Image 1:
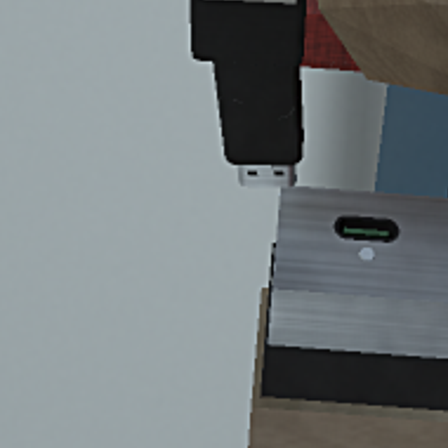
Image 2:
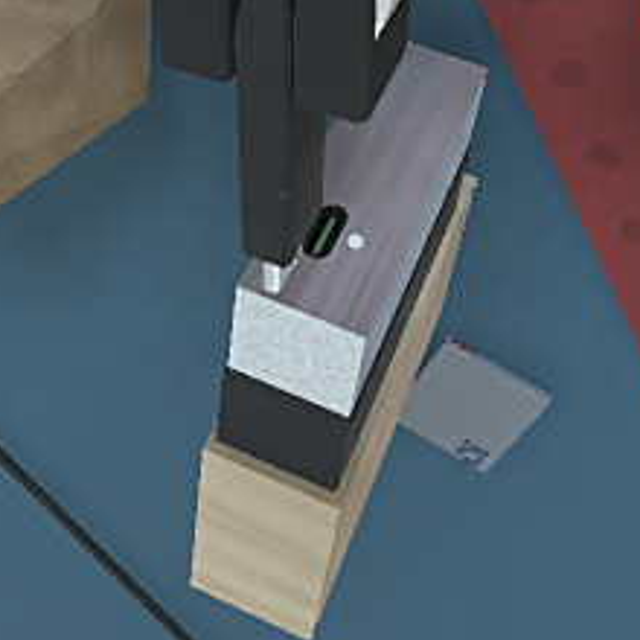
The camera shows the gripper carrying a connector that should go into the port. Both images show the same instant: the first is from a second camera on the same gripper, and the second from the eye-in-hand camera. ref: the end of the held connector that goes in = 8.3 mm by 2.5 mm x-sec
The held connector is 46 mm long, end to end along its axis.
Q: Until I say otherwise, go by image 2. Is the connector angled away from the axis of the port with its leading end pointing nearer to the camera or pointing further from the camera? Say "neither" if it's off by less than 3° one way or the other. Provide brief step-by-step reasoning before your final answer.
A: Leading end at (282, 264)
30 mm back along its center line: (283, 85)
If it were straight, that would be at (309, 71)
The difference has a component of 16.7 px nearer to the camera
At about 6.63 px/mm, that's 16.7 / 6.63 = 2.5 mm
Its rear end leans asin(2.5 / 30) = 5° that way, so its leading end points further from the camera
So: further

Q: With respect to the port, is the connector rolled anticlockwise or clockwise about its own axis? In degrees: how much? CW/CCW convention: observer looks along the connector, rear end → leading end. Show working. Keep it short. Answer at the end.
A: Across its leading end, its midline runs from (273, 261) to (292, 268)
Matched to the port, that would run from (273, 261) to (292, 268)
So it's rolled about 0°
So: 0°

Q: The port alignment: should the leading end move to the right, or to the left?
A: right

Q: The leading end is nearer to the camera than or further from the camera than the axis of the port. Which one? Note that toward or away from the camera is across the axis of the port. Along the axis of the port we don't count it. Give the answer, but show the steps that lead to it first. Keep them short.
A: Image 2: leading end at (282, 264), port at (325, 231)
Image 1: leading end at (267, 181), port at (366, 228)
Let g be the gap along the axis, d the offset away from image 2's camera, and s the offset to the right in image 2
s ≈ -4.5 mm
In image 2 it looks -4.6 mm out along the axis: 0.66 g + 0.75 d + 0.02 s = -4.6
In image 1 it looks -15.0 mm across the axis (right is positive): 0.9 d + 0.44 s = -15.0
Solving: g = 9.6 mm, d = -14.5 mm
So: nearer

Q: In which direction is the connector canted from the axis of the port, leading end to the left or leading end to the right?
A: right

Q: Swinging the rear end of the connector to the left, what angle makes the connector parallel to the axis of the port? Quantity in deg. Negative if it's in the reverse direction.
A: -5
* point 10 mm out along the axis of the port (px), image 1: (374, 189)
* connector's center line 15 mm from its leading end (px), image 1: (261, 109)
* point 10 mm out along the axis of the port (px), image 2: (334, 177)
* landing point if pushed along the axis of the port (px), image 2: (275, 316)
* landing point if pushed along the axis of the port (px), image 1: (265, 218)
